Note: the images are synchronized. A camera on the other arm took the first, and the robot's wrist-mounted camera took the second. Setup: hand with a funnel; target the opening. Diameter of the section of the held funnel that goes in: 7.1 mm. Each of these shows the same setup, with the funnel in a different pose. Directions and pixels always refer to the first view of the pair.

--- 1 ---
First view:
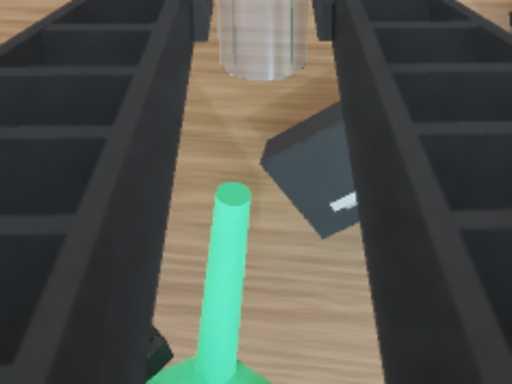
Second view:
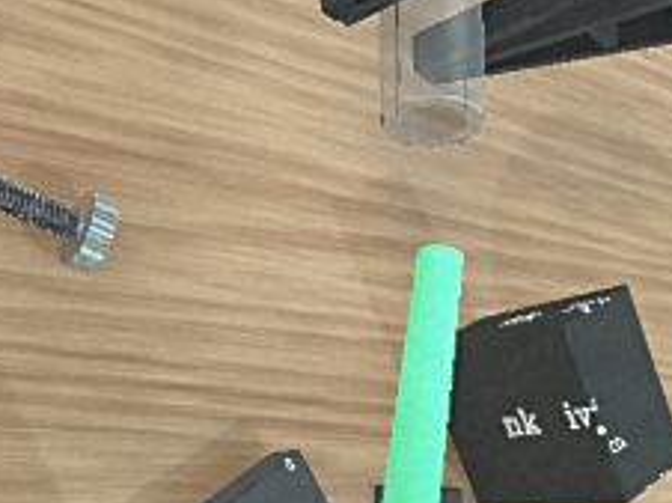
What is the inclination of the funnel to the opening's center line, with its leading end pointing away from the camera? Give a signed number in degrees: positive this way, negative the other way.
-5.4
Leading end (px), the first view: [233, 193]
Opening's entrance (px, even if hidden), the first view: [263, 61]
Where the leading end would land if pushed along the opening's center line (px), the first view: [231, 74]

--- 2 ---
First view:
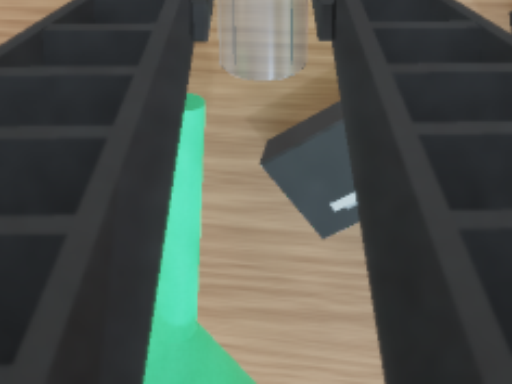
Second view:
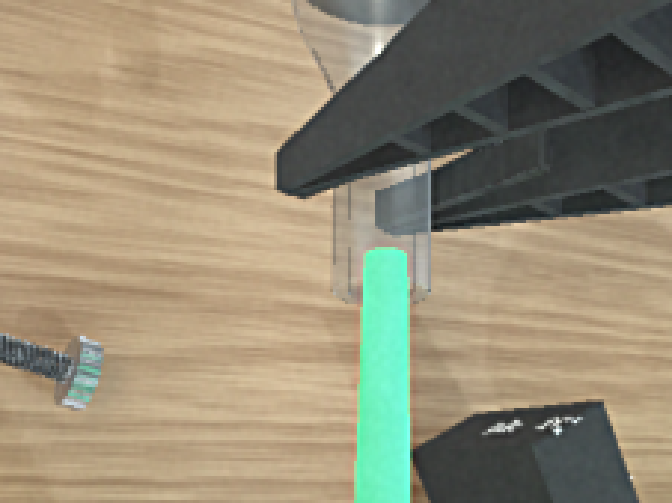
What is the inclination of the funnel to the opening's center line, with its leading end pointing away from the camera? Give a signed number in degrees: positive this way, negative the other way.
3.1
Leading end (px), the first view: [186, 101]
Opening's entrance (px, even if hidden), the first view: [263, 61]
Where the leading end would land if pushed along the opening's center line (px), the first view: [186, 99]

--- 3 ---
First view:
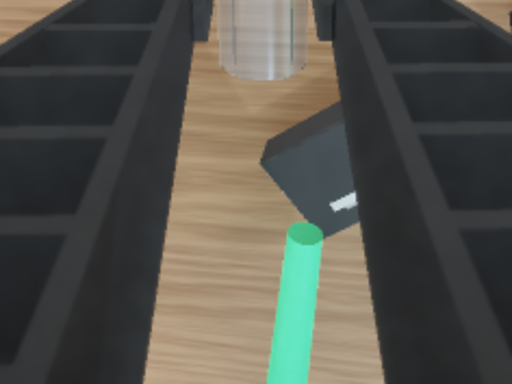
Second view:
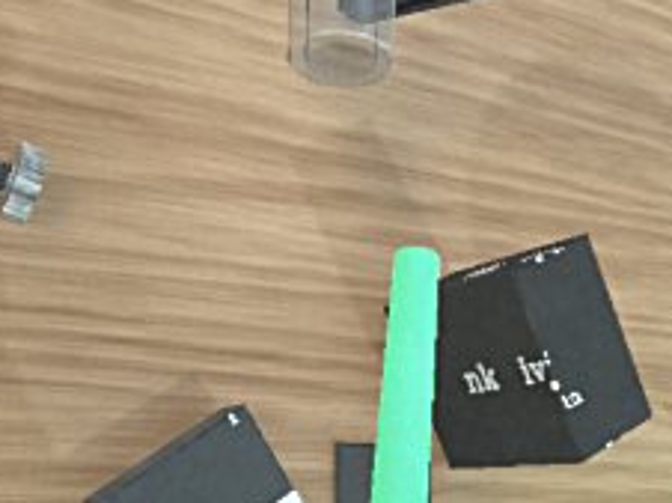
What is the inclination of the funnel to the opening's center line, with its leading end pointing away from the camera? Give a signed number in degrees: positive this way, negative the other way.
0.2
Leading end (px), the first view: [305, 233]
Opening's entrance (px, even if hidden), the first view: [263, 61]
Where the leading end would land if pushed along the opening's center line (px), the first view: [306, 82]

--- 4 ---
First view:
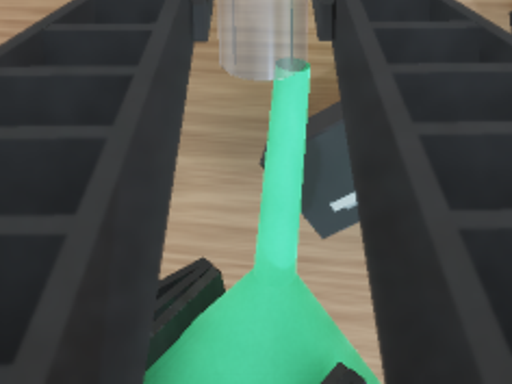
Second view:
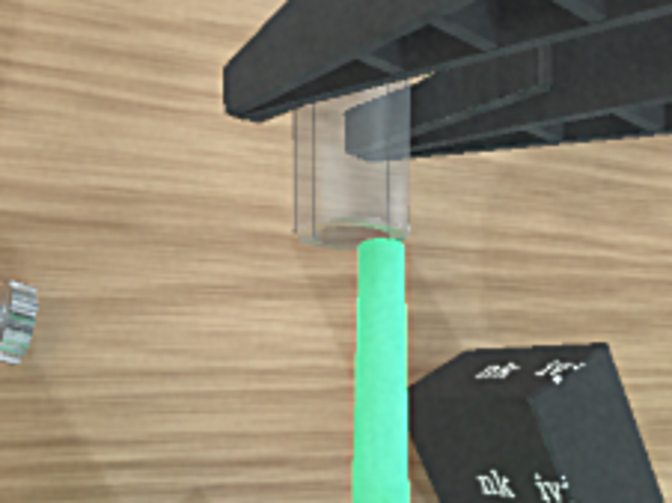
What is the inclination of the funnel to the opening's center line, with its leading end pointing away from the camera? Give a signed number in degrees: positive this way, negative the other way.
4.0
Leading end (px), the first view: [293, 64]
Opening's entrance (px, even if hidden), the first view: [263, 61]
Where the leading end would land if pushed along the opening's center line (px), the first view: [293, 62]

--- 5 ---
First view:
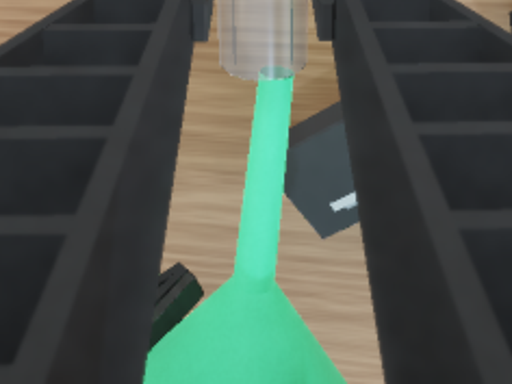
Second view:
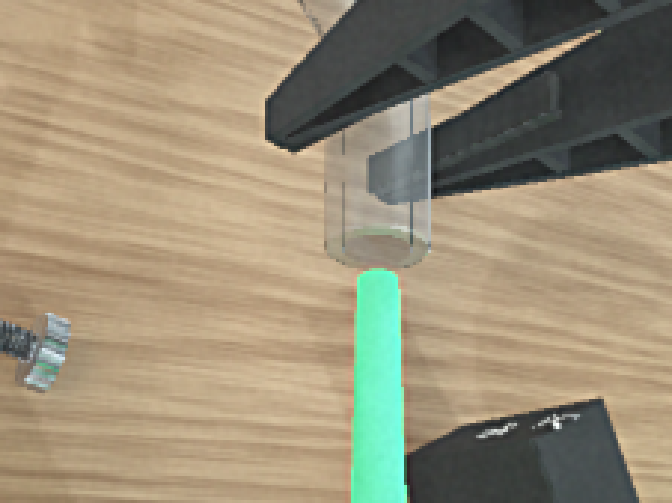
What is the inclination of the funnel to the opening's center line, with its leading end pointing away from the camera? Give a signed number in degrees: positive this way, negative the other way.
6.0
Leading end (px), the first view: [276, 72]
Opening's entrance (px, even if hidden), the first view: [263, 61]
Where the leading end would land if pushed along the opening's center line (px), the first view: [276, 55]

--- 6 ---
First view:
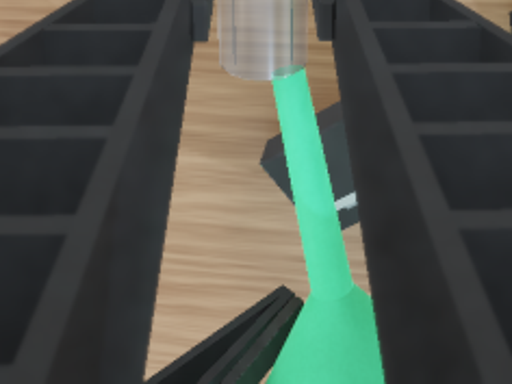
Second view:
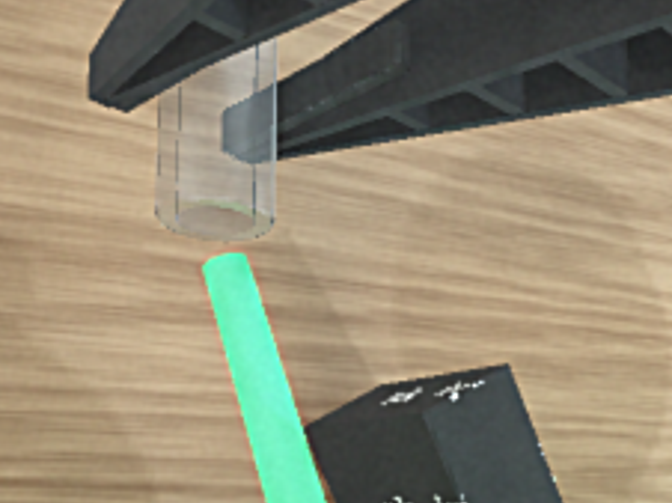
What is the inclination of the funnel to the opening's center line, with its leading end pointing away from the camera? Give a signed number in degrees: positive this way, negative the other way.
12.9
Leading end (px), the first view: [287, 70]
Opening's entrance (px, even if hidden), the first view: [263, 61]
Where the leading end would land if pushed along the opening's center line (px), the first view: [287, 51]
